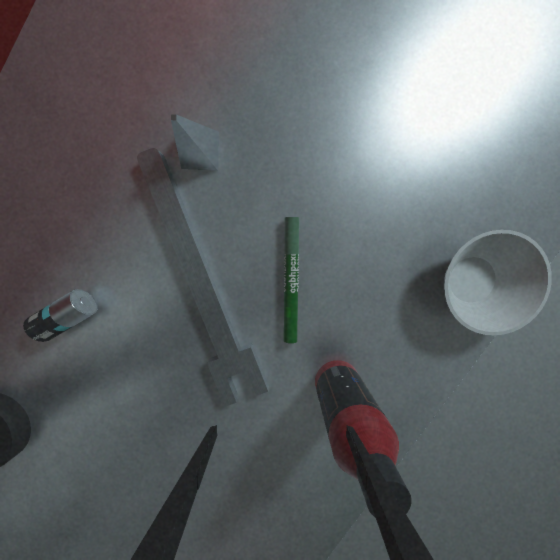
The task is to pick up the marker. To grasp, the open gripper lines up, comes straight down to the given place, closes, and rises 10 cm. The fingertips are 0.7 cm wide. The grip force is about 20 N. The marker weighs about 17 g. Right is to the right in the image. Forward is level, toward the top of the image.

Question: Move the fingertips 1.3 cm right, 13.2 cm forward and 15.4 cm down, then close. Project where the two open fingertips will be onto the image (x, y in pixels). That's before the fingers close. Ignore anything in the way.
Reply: (259, 224) and (326, 224)

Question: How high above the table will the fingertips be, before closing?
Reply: 0.7 cm

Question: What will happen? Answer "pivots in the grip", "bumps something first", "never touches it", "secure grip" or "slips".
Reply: secure grip
